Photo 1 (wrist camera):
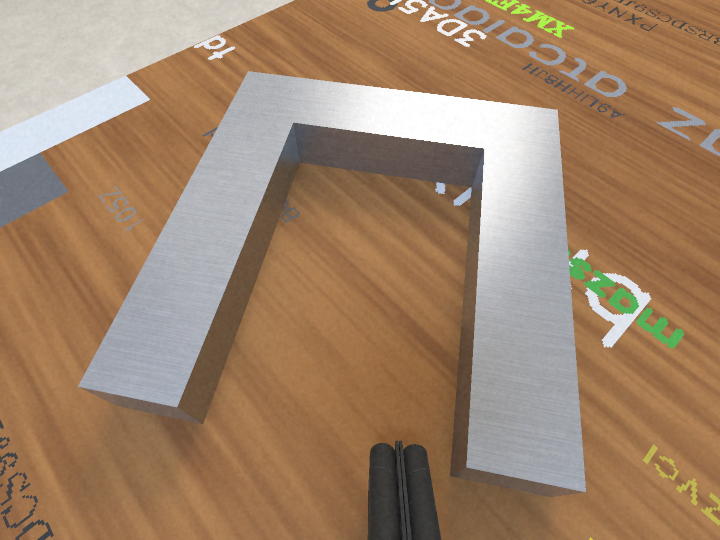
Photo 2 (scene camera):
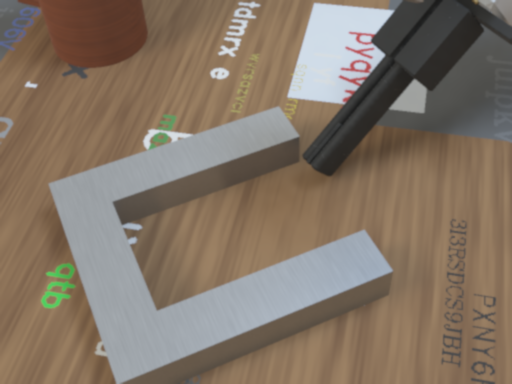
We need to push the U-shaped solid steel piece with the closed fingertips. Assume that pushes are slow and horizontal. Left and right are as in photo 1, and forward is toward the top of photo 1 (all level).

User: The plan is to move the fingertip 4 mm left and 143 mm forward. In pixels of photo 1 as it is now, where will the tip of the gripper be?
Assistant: (374, 119)

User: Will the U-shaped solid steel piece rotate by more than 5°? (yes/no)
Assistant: no
